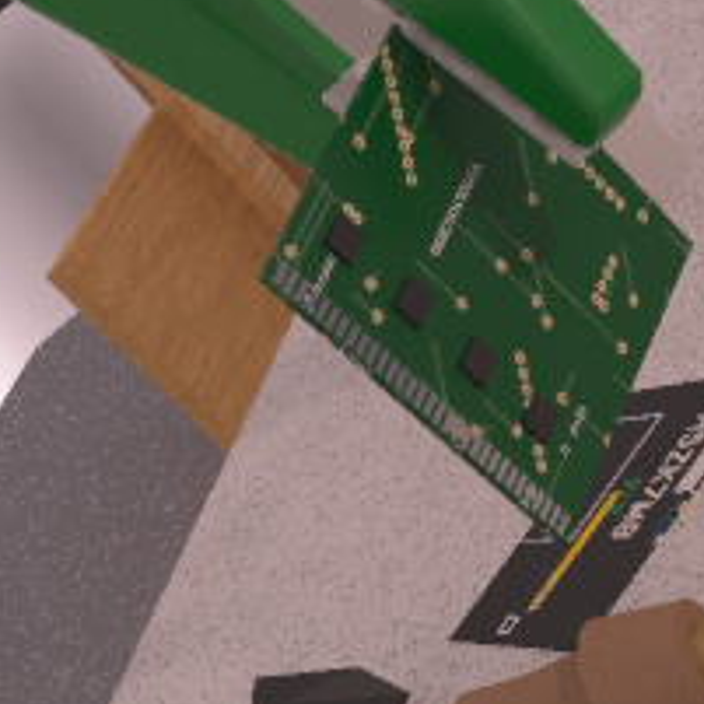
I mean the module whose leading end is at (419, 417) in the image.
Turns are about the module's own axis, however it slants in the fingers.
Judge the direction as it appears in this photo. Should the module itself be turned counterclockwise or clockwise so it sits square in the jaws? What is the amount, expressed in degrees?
28 deg counterclockwise
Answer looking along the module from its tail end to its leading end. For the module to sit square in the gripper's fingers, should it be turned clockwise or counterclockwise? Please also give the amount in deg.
28 deg clockwise
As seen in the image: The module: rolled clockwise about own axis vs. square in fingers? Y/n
yes
